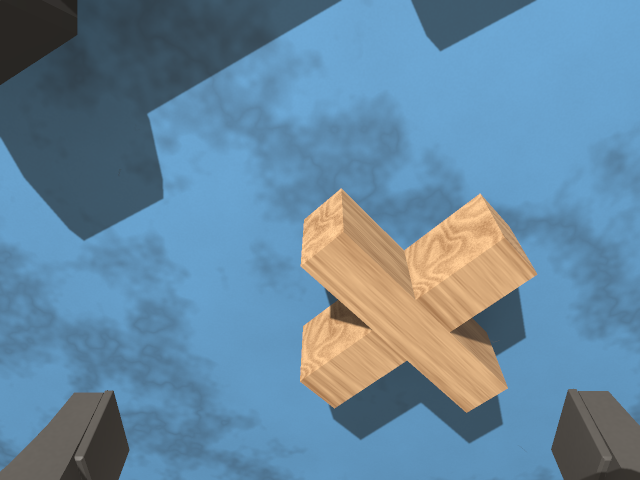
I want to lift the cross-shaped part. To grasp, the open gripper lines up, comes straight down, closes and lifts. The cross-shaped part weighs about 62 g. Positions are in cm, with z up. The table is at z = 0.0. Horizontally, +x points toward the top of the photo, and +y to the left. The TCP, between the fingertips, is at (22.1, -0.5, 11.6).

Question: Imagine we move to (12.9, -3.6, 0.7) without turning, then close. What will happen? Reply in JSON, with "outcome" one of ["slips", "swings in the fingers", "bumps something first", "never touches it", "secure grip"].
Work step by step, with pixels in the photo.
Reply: Open fingertips: (309, 374) and (494, 374)
Their height above the table: 0.7 cm
Way in: clear.
The fingers overlap it by 2.6 cm from their tips.
They meet a corner or a slope.
That's too steep for friction to hold.
Answer: {"outcome": "slips"}

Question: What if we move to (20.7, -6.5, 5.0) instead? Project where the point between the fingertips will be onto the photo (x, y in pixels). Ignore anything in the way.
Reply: (537, 282)
